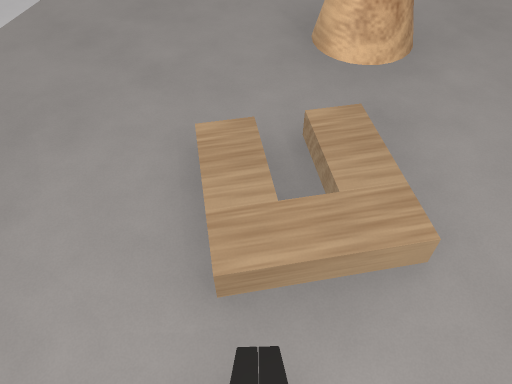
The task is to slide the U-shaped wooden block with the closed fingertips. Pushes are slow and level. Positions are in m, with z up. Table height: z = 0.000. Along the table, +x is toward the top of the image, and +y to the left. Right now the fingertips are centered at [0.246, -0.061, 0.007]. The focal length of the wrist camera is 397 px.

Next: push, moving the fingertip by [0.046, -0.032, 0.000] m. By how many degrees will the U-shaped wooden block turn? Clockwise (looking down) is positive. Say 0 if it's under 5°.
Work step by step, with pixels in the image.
The push goes from [258, 370] to [342, 241].
In the image, it goes mostly up.
The center of mass is at [301, 192].
The push's line passes right of the center of mass.
Pushing up, right of the center of mass, turns it counterclockwise.
Answer: -13
